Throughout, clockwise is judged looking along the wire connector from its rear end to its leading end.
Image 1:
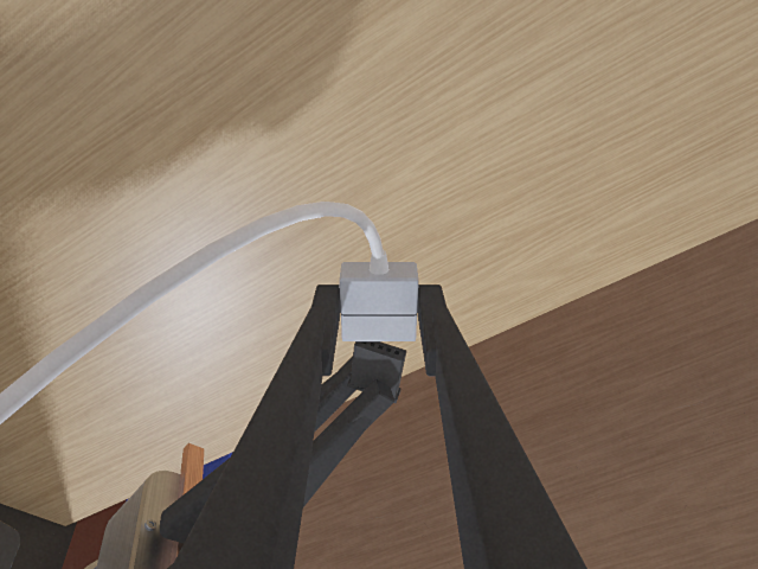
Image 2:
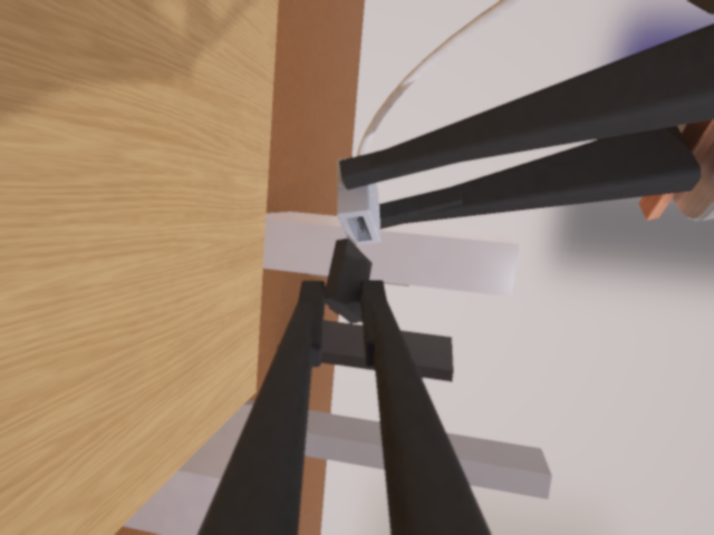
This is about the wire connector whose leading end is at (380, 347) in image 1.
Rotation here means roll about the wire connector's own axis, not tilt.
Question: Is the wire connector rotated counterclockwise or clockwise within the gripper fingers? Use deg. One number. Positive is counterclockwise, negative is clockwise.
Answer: 31
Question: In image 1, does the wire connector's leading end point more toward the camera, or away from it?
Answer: Toward
